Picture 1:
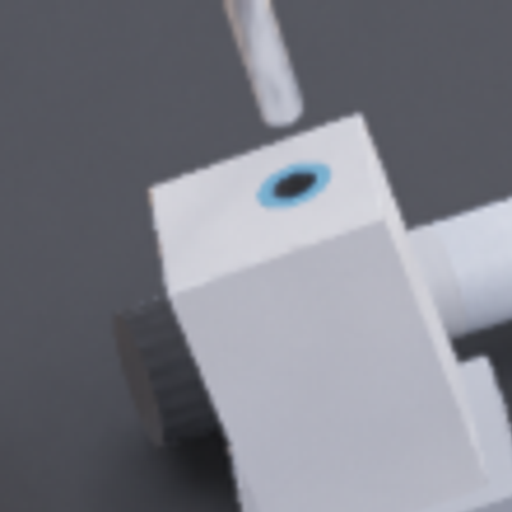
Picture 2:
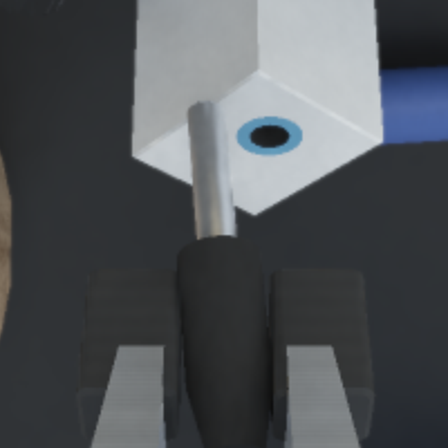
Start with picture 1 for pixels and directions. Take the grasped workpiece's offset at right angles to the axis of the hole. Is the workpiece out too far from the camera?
Yes

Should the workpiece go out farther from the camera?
No

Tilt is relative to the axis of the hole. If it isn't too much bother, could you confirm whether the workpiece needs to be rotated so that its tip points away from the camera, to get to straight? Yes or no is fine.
No

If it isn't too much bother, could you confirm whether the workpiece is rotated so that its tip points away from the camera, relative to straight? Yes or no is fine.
Yes

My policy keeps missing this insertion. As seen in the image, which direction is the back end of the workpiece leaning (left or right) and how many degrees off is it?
Right, 3 degrees

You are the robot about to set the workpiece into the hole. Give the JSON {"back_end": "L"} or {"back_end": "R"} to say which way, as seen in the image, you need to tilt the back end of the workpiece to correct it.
{"back_end": "L"}

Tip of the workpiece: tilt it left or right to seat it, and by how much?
Right by 3°
